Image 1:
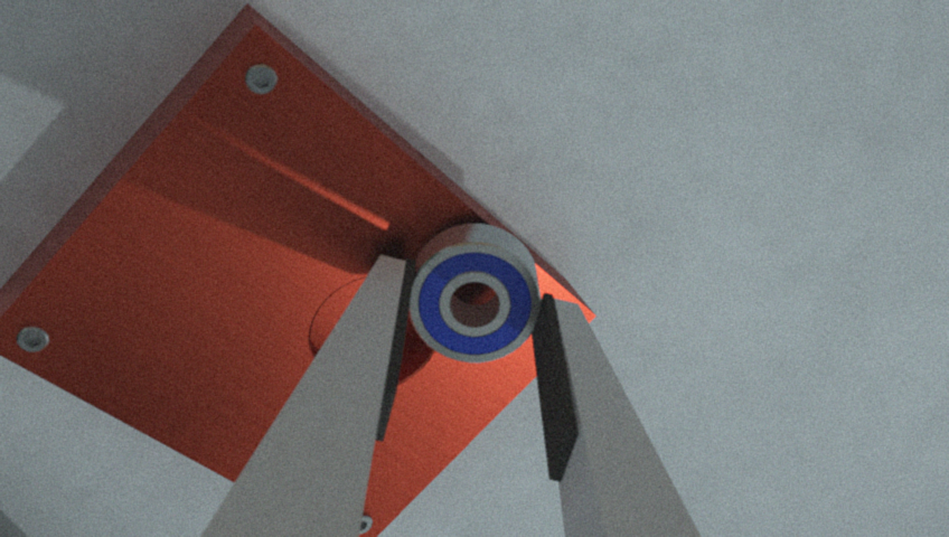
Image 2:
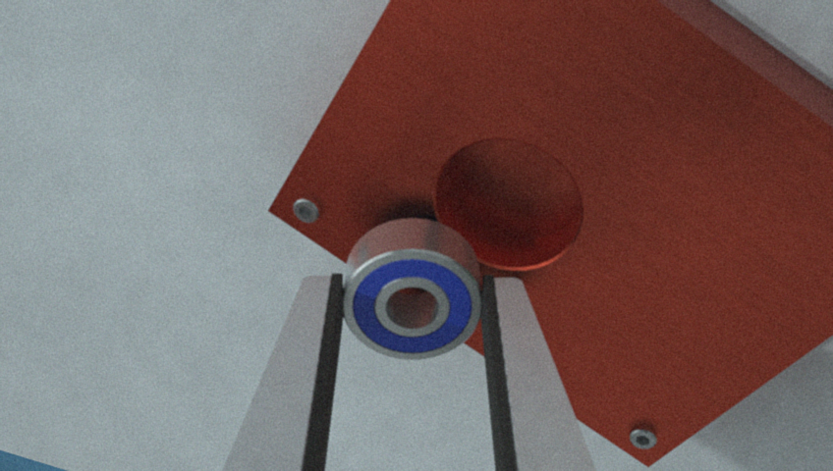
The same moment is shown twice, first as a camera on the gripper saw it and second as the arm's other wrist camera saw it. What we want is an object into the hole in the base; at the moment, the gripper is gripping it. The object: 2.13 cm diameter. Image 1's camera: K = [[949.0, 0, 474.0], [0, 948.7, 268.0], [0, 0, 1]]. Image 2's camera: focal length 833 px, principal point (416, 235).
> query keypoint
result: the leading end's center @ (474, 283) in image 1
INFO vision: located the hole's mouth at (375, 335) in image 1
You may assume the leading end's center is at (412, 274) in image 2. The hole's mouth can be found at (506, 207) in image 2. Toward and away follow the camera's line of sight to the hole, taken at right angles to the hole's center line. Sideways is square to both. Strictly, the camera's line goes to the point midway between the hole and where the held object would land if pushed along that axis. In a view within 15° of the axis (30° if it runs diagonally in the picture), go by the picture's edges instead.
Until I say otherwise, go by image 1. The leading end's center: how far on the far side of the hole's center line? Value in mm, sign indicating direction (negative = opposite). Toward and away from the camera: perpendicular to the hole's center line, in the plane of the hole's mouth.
-2.4
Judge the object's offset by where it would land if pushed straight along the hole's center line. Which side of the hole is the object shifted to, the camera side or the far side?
The camera side, 2.4 mm.
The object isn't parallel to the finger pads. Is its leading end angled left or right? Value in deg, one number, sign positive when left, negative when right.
0.0
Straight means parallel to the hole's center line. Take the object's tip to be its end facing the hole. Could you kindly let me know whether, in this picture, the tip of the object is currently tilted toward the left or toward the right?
The tip is tilted toward the right.
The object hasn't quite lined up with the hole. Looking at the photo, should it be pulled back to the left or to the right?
It should be pulled back to the left.
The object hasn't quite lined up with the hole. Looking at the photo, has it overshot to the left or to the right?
It has overshot to the right.
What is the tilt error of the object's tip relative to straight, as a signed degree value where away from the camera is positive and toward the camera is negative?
+10.1°
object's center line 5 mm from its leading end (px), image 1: (474, 295)
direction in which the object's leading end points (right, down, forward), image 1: [0.00, -0.39, 0.92]
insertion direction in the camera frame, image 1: [-0.28, -0.43, 0.86]
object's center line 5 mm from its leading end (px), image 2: (412, 293)
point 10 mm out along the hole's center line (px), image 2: (491, 243)
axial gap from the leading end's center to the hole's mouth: 3.2 mm
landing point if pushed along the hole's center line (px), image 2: (418, 263)
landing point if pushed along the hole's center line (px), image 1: (469, 274)
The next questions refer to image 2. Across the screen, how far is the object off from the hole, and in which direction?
8.6 mm to the left
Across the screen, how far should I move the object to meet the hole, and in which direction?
8.6 mm to the right
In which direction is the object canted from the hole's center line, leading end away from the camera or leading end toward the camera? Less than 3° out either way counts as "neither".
away
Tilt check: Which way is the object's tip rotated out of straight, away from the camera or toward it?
The tip is rotated 5.7° away from the camera.
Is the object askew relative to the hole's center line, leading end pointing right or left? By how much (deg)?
left, 15.8°
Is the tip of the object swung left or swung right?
It's swung left.
